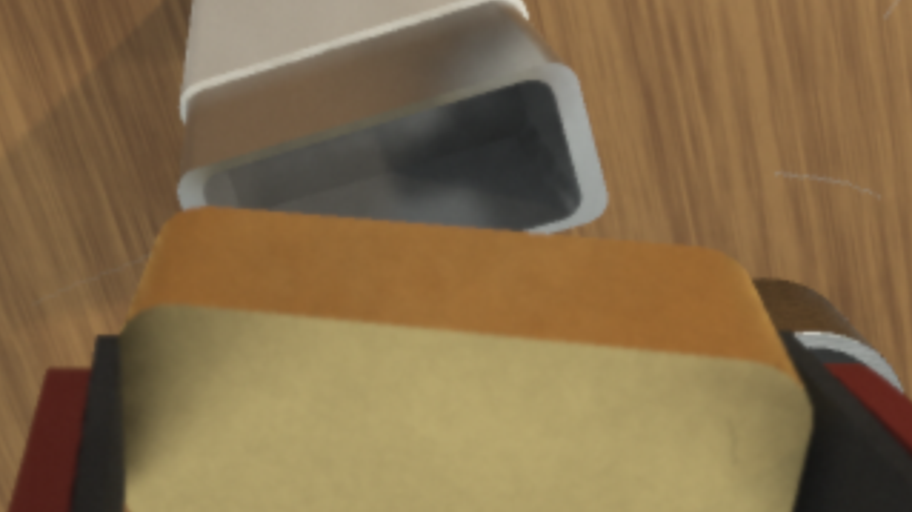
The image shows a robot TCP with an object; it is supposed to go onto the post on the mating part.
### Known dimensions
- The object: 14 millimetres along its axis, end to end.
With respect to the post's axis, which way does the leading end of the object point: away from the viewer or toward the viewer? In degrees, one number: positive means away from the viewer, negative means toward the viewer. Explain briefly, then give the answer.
Leading end at (435, 341)
10 mm back along its center line: (437, 422)
If it were straight, that would be at (457, 415)
The difference has a component of 3.0 px away from the viewer
At about 11.16 px/mm, that's 3.0 / 11.16 = 0.3 mm
Its tail end leans asin(0.3 / 10) = 2° that way, so its leading end points toward the viewer
Answer: -2
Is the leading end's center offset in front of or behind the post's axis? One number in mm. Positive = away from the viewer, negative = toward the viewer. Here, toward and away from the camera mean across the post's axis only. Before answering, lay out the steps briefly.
Leading end at (435, 341), post at (390, 195)
Gap along the axis ≈ 27.5 mm
Pushed straight on, it lands at (390, 197)
Its miss has a component of 1.4 px away from the viewer
Scale that way ≈ 8.38 px/mm
Offset = 1.4 / 8.38 = 0.2 mm
Answer: 0.2
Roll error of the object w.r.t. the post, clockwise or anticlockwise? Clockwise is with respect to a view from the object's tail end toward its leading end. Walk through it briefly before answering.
Across its leading end, its midline runs from (158, 313) to (738, 371)
Matched to the post, that would run from (174, 384) to (737, 291)
So it's rolled about 19° clockwise
Answer: clockwise
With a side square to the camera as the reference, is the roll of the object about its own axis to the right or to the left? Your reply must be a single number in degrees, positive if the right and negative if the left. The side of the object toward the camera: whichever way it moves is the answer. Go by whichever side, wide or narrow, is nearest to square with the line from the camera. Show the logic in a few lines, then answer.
Across its leading end, its midline runs from (158, 313) to (738, 371)
Square to the camera, that would run from (160, 332) to (741, 350)
So it's rolled about 5° to the right
Answer: 5
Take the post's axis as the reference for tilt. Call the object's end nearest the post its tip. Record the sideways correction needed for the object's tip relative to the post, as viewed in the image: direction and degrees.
Left, 9°
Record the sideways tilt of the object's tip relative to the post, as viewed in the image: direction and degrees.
Right, 9°
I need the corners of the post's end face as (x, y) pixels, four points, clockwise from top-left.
(170, 176), (571, 55), (613, 215), (226, 323)
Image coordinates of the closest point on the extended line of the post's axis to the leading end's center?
(435, 339)
